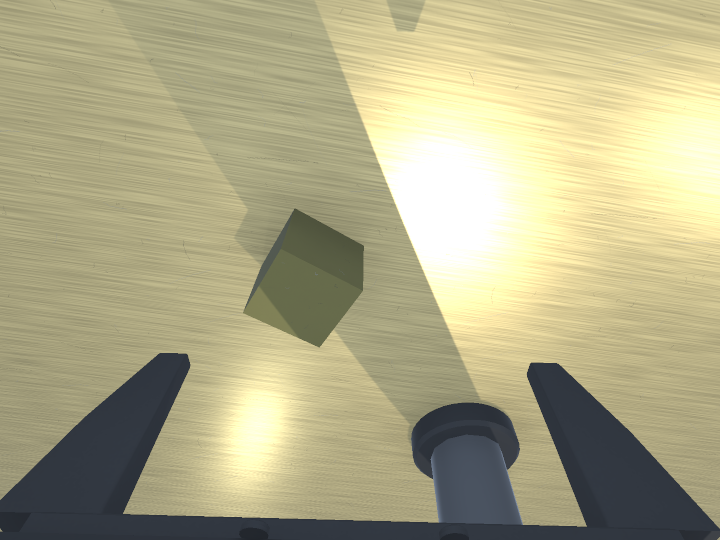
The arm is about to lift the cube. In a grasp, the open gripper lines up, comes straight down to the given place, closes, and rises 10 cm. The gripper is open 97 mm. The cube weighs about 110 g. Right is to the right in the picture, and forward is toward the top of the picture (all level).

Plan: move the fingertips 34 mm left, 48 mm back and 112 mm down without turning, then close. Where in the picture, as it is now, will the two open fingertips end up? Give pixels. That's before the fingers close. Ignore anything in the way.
[218, 278] and [387, 282]

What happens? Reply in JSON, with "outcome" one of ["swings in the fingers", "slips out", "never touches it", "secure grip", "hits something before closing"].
{"outcome": "secure grip"}
